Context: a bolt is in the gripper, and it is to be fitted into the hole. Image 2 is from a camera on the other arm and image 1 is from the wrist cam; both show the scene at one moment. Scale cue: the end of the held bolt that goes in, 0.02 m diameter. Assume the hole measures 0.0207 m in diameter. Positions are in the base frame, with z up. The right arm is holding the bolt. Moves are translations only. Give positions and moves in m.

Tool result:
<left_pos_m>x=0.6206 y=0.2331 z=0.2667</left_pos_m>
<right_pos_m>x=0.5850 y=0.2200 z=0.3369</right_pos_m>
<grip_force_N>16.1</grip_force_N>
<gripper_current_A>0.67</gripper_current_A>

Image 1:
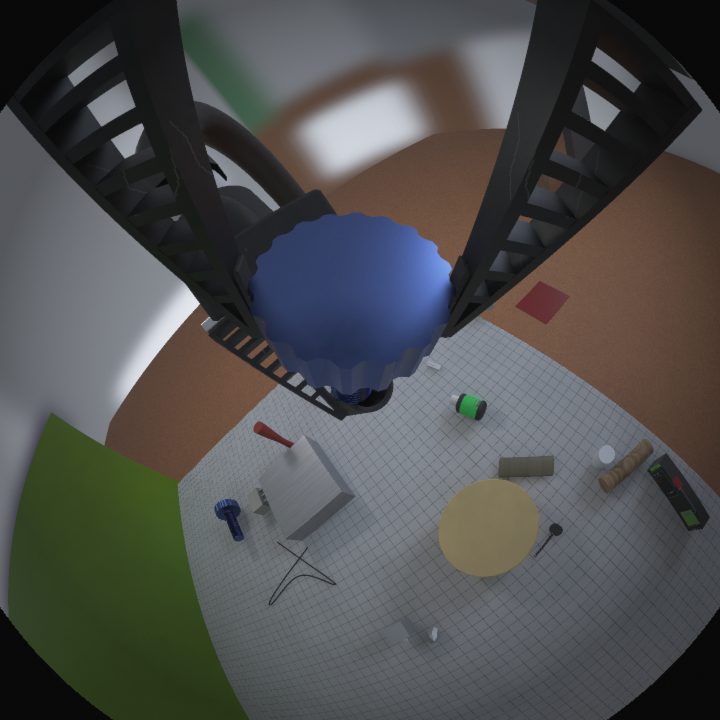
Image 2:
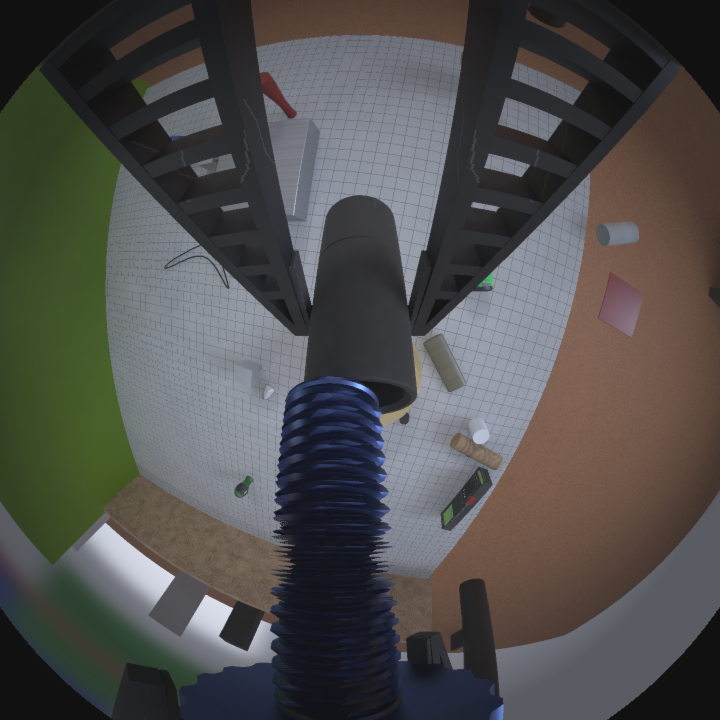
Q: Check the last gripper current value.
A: 0.67 A
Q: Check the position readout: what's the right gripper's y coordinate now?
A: 0.2200
